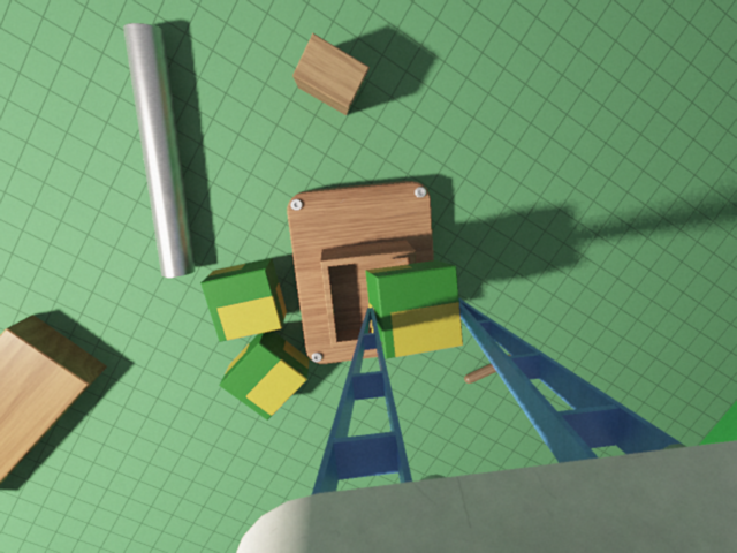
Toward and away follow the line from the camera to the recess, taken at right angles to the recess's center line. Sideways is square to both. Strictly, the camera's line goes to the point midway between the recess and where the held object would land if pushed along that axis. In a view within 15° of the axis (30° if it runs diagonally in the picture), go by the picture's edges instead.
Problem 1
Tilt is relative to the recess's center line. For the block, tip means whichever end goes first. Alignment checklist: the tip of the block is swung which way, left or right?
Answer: left
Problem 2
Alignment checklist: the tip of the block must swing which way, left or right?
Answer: right
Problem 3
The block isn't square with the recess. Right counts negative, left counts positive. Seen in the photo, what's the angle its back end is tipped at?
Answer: -8.9°
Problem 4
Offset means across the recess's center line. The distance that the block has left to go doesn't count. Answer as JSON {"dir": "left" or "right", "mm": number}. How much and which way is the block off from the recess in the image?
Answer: {"dir": "right", "mm": 14.3}
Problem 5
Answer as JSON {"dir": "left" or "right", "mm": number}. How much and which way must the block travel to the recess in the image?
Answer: {"dir": "left", "mm": 14.3}
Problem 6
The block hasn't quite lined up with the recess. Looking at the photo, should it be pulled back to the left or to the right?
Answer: It should be pulled back to the left.
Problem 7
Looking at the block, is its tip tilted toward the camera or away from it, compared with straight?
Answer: away
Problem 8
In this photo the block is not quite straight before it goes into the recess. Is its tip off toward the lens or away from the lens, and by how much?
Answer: Away from the lens, 6.1°
